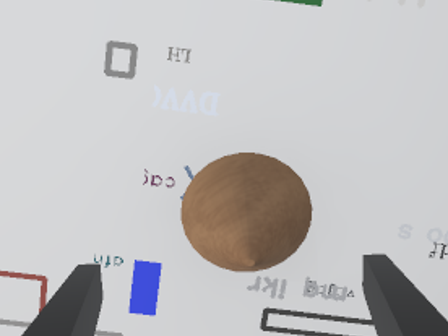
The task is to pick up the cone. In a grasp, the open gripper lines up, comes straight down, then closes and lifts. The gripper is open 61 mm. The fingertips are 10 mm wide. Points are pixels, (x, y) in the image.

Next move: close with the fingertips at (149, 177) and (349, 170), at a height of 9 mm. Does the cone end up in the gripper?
No.
